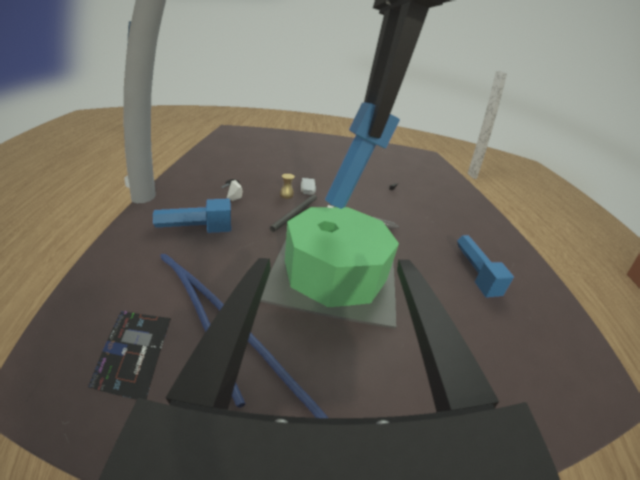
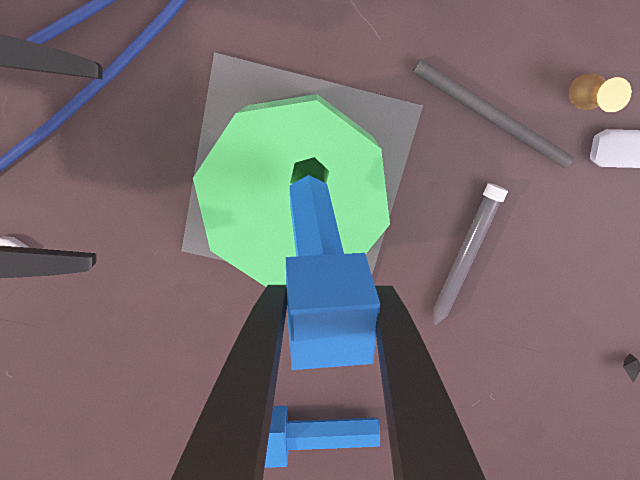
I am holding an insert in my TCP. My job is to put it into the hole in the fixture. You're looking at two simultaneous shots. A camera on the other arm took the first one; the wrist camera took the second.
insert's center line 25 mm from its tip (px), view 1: (345, 181)
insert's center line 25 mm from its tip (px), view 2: (313, 220)
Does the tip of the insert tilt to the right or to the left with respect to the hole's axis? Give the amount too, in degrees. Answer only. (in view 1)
16° left
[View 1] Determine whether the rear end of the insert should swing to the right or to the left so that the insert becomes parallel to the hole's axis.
left
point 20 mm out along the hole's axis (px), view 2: (309, 185)
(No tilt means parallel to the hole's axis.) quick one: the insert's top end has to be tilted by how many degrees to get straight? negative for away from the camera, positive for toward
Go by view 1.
+10°
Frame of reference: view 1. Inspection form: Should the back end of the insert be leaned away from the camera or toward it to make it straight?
The back end should be leaned 10° toward the camera.
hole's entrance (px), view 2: (309, 176)
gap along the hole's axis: 26.9 mm
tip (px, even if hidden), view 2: (308, 193)
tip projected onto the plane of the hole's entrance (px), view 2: (309, 181)
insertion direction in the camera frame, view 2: [0.00, -0.33, 0.94]
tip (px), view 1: (334, 203)
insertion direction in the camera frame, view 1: [-0.14, 0.84, 0.53]
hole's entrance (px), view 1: (328, 226)
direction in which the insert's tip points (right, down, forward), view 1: [-0.41, 0.84, 0.36]
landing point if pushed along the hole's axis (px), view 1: (330, 226)
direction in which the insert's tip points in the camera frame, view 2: [-0.11, -0.59, 0.80]
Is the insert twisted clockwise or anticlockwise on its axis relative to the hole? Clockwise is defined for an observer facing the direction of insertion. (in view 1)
anticlockwise
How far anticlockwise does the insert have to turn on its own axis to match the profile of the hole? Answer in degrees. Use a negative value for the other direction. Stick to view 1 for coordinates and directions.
-14
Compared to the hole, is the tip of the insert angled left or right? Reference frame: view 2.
Left.
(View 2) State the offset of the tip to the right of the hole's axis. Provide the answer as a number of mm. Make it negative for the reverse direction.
-0.3
